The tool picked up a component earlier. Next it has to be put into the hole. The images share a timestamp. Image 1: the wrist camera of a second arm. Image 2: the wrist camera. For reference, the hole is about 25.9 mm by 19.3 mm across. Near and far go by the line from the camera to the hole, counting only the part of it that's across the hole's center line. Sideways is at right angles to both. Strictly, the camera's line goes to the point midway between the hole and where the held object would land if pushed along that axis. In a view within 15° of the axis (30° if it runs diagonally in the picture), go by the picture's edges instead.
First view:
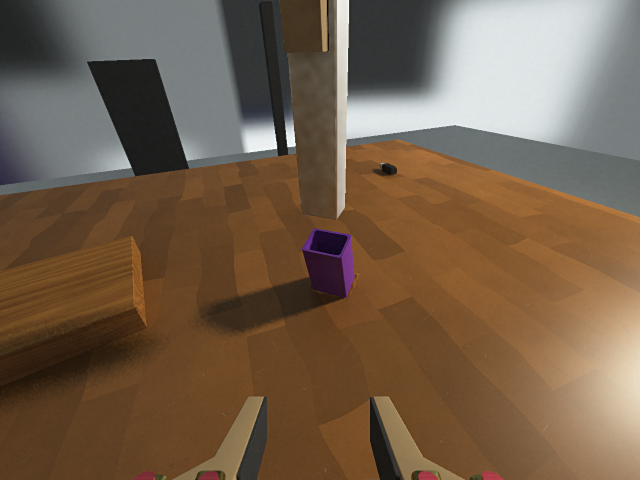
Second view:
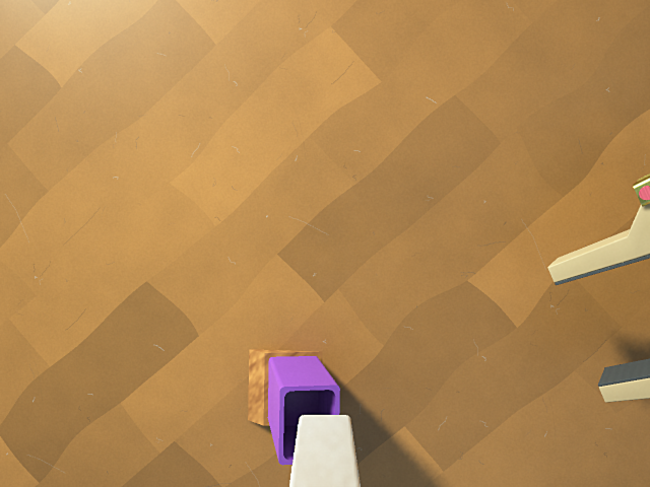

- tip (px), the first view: (323, 211)
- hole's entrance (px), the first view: (326, 242)
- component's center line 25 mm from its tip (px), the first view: (322, 172)
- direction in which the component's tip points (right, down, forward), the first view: [0.04, 0.81, 0.58]
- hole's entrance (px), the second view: (309, 424)
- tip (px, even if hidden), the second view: (325, 450)
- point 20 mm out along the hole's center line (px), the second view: (318, 445)
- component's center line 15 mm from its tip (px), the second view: (325, 468)
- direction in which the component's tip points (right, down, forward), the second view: [0.00, 0.00, 1.00]
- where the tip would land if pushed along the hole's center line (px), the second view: (310, 420)
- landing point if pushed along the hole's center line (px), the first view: (328, 243)
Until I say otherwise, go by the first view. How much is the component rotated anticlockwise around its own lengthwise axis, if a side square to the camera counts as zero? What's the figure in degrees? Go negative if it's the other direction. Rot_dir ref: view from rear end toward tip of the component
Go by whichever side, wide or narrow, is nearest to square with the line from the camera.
-22
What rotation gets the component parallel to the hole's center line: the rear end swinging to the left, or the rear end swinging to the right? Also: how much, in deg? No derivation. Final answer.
7 degrees left
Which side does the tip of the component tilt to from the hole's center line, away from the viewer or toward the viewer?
toward
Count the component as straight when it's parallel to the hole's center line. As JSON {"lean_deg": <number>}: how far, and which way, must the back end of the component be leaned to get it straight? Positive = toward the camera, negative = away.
{"lean_deg": 9}
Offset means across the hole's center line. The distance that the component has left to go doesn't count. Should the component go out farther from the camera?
Yes
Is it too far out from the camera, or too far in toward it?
Too far in toward the camera, 1.3 mm.
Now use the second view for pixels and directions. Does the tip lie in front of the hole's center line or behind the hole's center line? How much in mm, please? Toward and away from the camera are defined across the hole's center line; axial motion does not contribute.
1.4 mm in front
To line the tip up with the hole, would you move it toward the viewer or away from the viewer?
away
